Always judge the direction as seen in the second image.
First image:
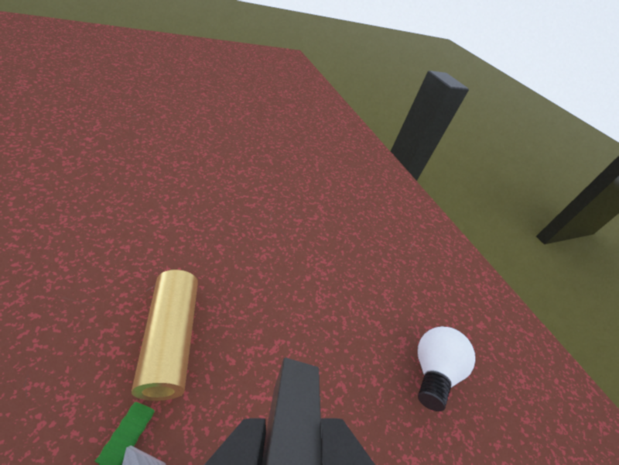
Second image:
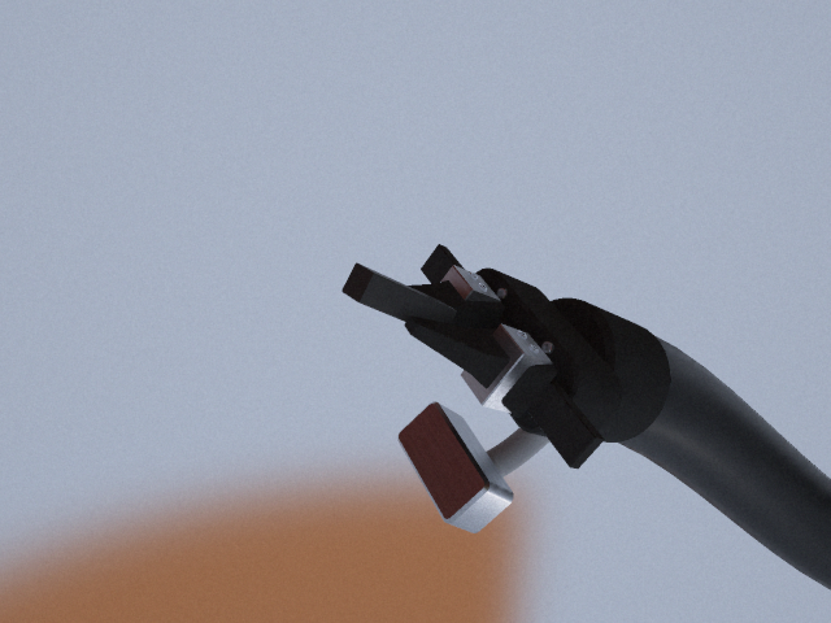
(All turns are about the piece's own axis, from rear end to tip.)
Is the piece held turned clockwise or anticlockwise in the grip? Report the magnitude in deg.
17° anticlockwise
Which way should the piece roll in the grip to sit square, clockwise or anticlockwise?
Clockwise
